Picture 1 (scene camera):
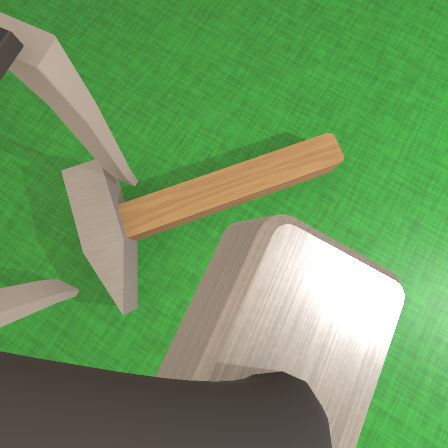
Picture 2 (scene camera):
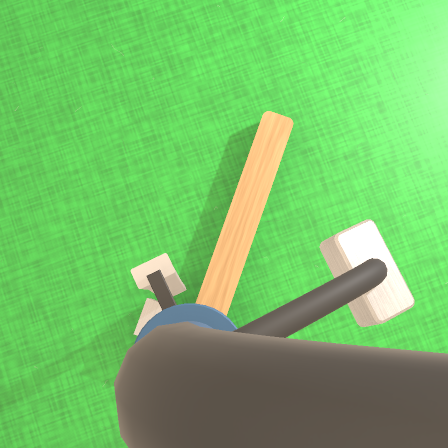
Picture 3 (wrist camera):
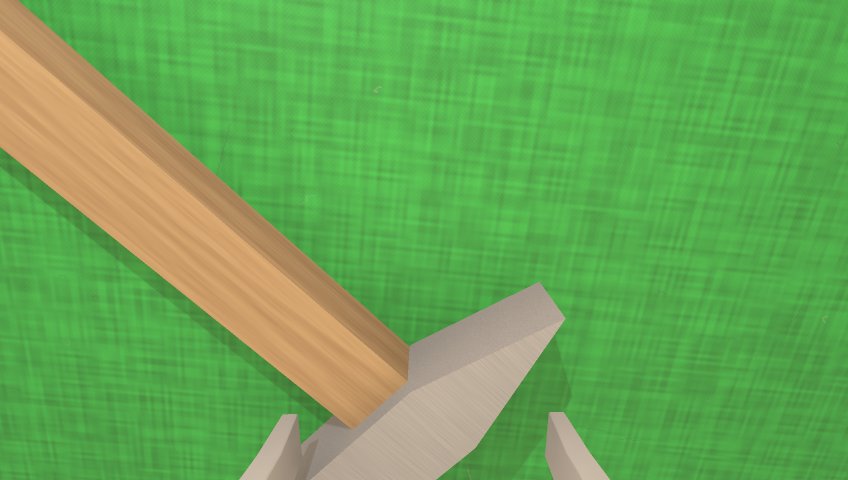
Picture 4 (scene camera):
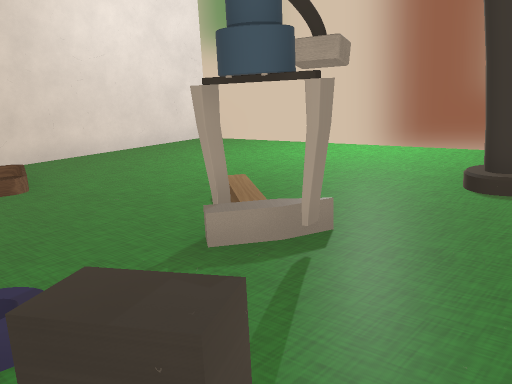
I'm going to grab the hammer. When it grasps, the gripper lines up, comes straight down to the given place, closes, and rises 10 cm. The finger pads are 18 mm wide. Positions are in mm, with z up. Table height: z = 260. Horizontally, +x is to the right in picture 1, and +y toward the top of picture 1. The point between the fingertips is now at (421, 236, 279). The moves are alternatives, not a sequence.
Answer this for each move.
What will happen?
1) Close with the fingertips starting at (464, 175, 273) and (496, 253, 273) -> A finger hits the hammer on the way in.
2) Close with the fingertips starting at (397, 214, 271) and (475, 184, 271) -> It swings in the fingers, since they grip too far from its center of mass.
